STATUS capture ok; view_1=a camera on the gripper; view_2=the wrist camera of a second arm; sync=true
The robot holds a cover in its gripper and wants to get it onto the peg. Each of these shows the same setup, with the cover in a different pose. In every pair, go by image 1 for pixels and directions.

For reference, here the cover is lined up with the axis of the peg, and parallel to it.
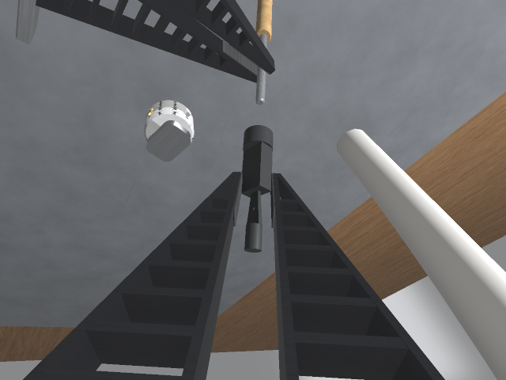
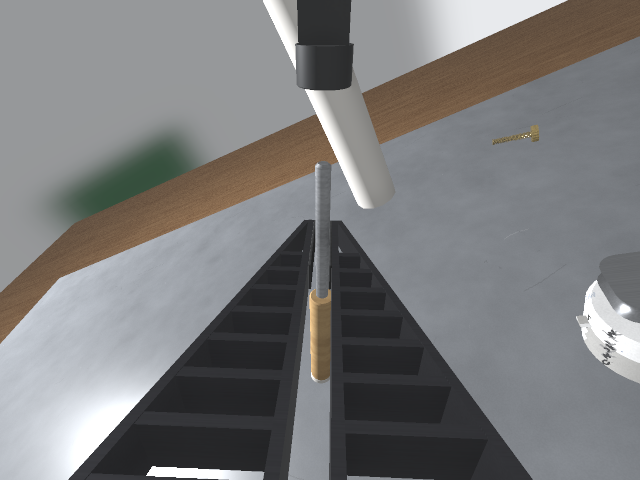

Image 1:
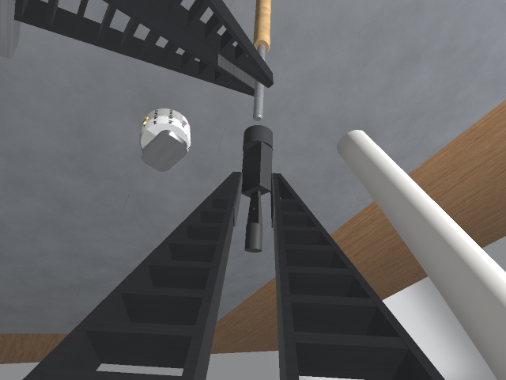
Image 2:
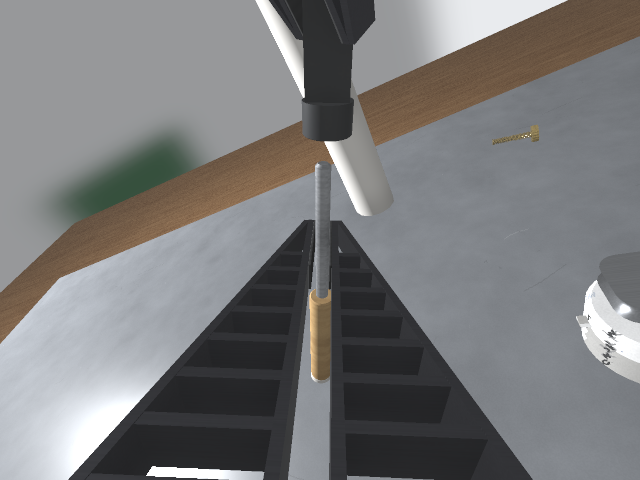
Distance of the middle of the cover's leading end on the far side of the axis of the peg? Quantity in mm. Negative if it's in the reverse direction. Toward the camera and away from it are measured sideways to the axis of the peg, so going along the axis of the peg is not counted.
2.3
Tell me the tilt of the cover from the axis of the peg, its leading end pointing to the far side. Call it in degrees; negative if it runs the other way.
0
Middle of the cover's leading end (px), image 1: (258, 134)
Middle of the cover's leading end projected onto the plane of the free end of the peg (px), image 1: (258, 121)
